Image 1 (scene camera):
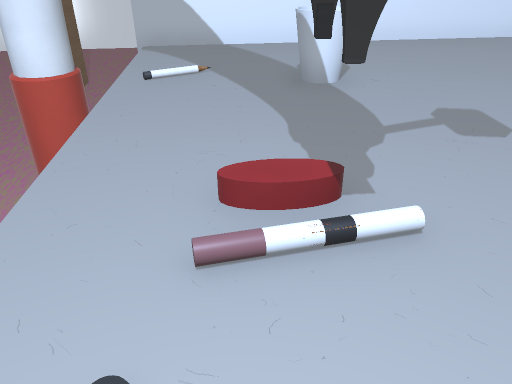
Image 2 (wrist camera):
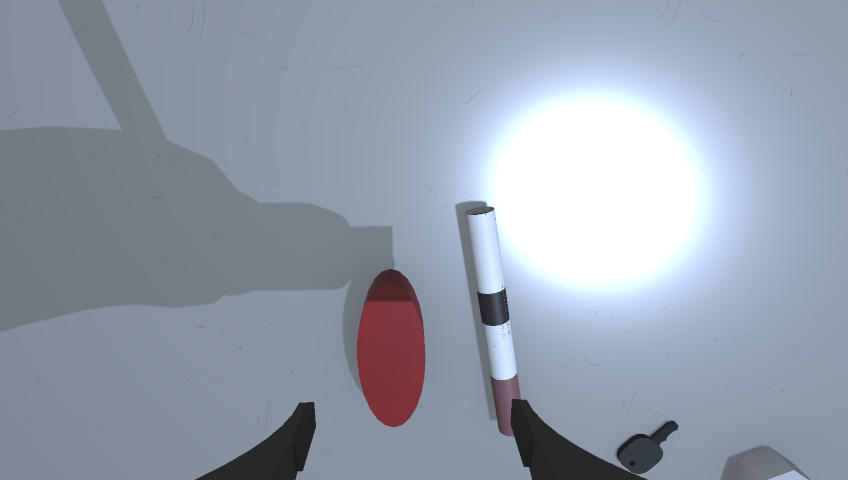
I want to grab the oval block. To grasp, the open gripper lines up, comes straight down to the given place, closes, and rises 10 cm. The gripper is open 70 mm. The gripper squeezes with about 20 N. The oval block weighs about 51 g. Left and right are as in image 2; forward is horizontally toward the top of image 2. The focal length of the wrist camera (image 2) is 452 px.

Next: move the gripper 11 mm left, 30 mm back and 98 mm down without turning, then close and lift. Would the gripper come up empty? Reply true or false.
false

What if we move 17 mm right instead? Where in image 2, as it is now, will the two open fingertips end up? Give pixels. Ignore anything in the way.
(364, 413) and (558, 410)

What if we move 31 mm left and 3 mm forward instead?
(226, 408) and (424, 405)

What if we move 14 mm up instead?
(306, 442) and (519, 438)

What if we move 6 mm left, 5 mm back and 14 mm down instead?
(309, 399) and (488, 397)
